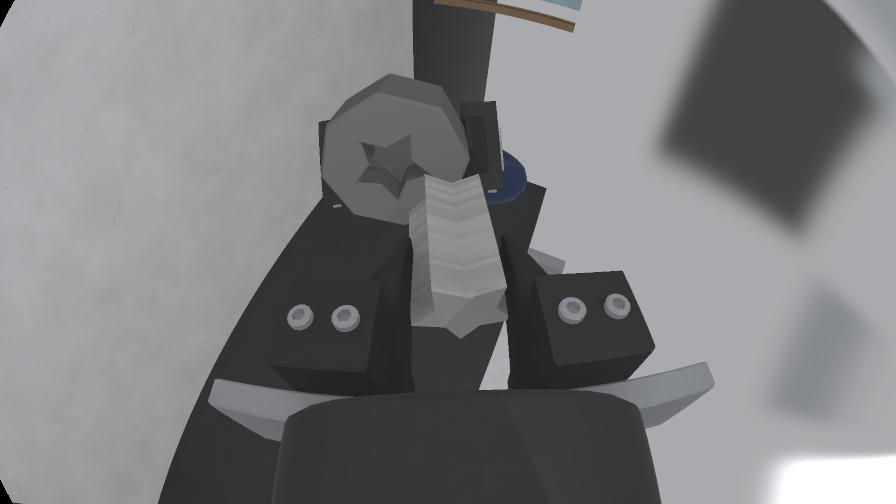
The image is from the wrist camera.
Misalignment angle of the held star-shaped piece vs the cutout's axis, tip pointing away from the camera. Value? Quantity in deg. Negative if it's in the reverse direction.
-4.3
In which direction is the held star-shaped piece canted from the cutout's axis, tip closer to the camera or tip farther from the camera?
Closer
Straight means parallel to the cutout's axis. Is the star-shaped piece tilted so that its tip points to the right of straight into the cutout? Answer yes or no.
no
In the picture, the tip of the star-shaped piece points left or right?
left
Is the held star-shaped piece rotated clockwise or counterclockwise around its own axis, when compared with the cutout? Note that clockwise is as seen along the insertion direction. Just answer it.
Clockwise
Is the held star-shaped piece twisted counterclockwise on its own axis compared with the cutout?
No
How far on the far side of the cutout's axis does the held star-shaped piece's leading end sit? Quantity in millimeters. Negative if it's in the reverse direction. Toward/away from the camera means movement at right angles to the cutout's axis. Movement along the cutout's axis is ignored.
1.0
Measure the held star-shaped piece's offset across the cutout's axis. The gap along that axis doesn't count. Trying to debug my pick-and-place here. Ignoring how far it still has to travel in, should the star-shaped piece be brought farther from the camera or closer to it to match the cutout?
Closer
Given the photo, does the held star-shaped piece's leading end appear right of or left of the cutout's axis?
Right
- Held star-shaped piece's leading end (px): (449, 201)
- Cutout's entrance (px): (390, 169)
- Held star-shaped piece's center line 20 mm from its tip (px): (456, 249)
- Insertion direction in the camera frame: [-0.04, -0.71, 0.70]
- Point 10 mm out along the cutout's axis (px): (386, 184)
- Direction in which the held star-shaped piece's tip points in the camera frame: [-0.10, -0.76, 0.64]
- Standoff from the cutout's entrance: 15.4 mm
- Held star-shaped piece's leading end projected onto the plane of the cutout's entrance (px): (448, 176)
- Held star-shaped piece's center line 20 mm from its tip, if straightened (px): (451, 245)
